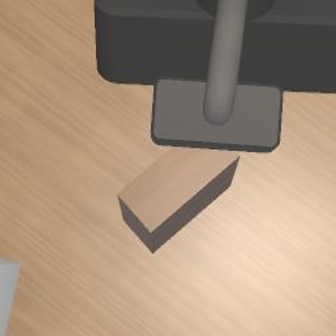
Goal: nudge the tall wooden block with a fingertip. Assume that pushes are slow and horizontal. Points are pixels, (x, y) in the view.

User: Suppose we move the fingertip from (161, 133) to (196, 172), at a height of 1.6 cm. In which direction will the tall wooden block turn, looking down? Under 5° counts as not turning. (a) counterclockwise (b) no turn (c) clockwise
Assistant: c
